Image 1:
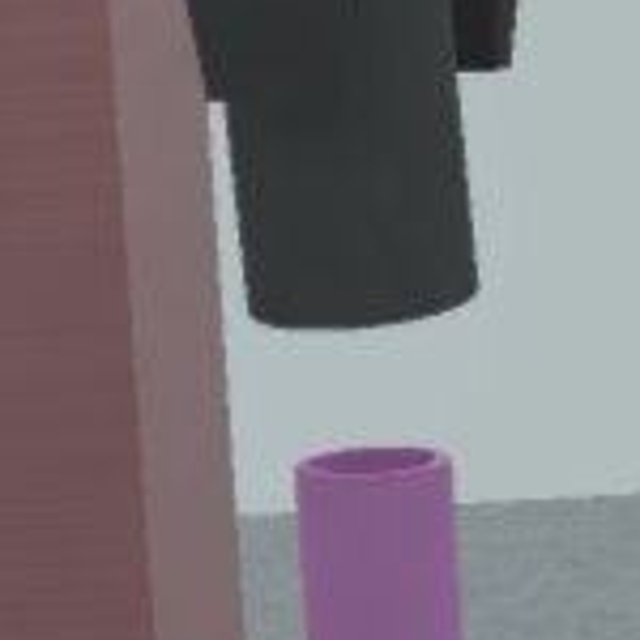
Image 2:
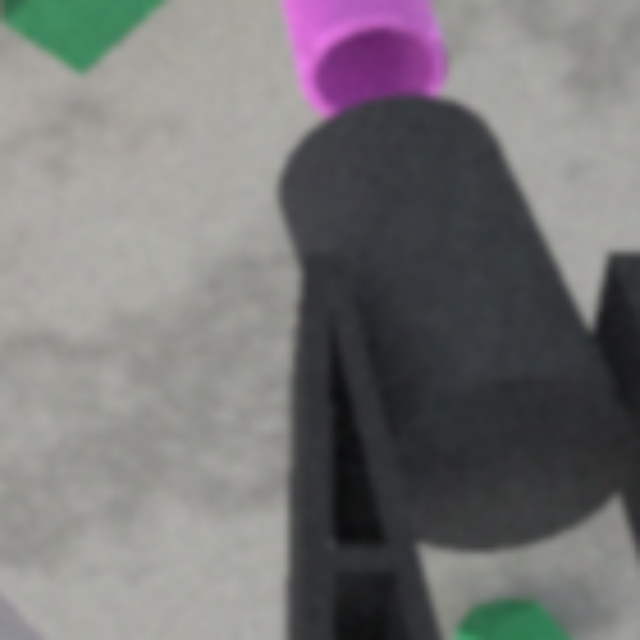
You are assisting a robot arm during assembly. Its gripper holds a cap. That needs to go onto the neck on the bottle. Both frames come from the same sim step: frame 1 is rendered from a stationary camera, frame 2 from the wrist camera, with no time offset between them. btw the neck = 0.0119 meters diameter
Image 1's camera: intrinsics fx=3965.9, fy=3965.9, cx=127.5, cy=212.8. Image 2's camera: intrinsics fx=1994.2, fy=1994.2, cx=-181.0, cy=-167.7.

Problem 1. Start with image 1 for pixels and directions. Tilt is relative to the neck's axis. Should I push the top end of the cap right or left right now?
Right

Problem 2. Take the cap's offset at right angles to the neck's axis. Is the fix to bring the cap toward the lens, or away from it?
Toward the lens, 1.0 mm.

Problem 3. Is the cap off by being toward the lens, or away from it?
Away from the lens, 1.0 mm.

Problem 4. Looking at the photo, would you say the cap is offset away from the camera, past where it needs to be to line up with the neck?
Yes

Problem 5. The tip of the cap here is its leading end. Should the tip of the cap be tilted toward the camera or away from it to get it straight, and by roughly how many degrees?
Toward the camera, 5°
